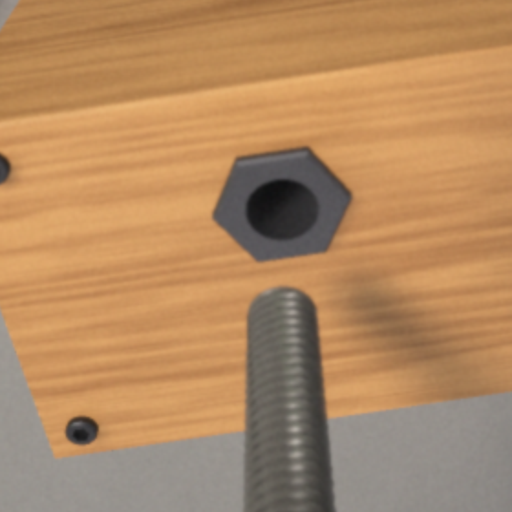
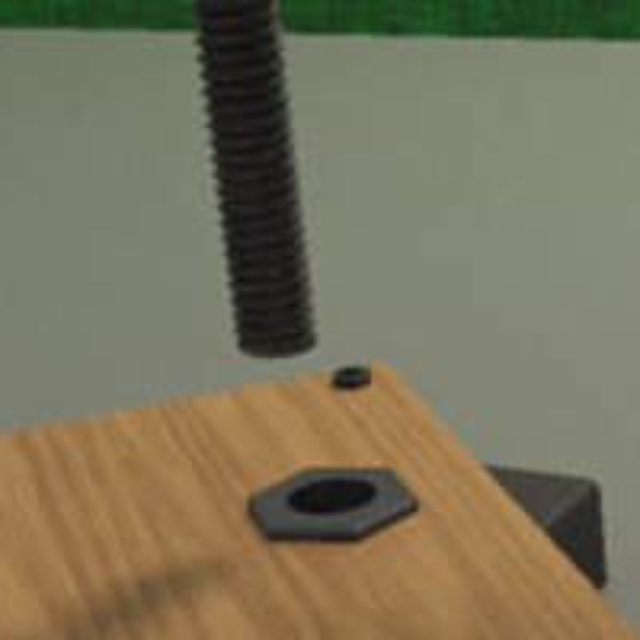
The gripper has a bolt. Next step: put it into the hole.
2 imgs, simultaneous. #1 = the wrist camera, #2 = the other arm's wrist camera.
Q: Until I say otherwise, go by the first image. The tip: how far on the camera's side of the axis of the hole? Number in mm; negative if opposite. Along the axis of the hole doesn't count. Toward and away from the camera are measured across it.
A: -2.8

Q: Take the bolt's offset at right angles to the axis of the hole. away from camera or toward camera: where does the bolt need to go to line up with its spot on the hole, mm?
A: toward camera, 2.8 mm

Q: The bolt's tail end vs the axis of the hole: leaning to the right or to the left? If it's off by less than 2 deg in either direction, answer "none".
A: none

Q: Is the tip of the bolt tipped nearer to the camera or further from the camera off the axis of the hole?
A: Further

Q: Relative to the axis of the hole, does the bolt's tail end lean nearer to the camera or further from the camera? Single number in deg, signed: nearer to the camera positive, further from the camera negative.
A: +2

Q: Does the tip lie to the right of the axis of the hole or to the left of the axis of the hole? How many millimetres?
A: Left, 0.1 mm
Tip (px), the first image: [282, 313]
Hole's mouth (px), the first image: [282, 210]
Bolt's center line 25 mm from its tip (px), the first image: [289, 500]
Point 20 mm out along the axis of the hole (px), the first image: [283, 320]
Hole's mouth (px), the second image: [331, 496]
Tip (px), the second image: [277, 345]
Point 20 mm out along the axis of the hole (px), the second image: [300, 296]
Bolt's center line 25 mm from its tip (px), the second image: [242, 69]
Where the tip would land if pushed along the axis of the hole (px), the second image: [302, 499]
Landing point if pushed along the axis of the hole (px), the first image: [281, 229]

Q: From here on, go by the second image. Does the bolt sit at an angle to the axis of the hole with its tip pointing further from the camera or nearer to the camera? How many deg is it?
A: Further, 1 deg

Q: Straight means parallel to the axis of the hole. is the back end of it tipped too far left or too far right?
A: right

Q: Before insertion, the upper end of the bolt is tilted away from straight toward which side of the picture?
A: Right
